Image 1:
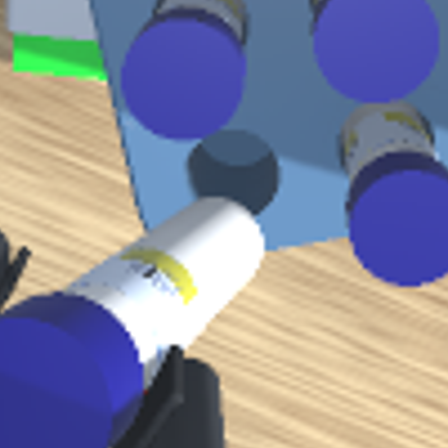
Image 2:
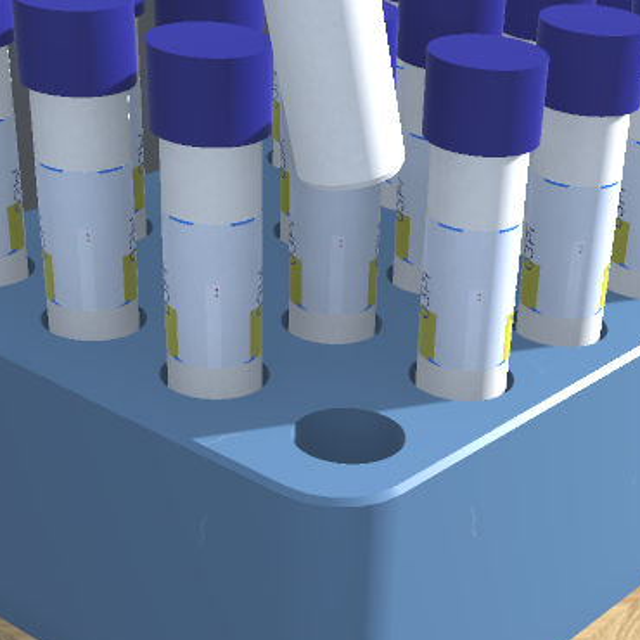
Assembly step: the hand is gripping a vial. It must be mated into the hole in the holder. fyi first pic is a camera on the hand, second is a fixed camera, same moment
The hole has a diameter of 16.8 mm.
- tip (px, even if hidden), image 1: [216, 243]
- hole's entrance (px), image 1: [232, 175]
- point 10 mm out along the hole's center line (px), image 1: [230, 190]
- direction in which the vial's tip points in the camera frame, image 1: [0.22, -0.16, 0.96]
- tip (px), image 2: [352, 171]
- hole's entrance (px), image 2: [348, 435]
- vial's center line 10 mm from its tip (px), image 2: [338, 95]
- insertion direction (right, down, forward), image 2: [-0.08, 0.81, 0.58]
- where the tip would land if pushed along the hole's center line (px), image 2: [342, 437]
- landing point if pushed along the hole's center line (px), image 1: [225, 176]

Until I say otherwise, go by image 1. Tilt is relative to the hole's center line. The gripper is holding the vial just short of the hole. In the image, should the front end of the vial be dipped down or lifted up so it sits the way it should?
up

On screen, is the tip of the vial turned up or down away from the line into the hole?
down

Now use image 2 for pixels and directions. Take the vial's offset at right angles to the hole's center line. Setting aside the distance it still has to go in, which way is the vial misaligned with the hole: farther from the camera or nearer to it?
Nearer

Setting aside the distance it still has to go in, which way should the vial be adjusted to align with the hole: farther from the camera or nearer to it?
Farther
